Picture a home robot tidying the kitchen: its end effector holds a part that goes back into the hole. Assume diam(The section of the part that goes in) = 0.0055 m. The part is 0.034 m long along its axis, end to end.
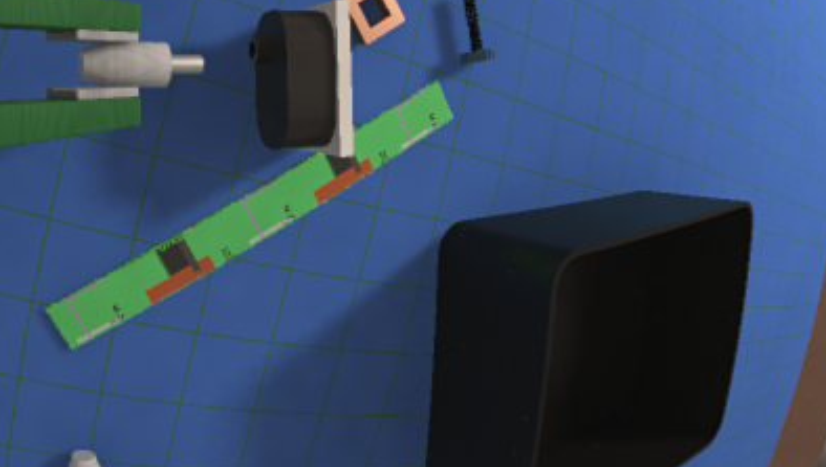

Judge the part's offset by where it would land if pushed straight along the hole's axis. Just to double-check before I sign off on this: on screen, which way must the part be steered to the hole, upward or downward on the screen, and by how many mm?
Upward, 4 mm
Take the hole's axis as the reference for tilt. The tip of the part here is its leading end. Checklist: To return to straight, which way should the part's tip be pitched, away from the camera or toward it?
The tip should be pitched 7.0° toward the camera.
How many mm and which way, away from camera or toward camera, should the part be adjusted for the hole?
11 mm away from the camera.
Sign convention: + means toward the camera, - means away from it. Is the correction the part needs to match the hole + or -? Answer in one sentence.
The correction is -.
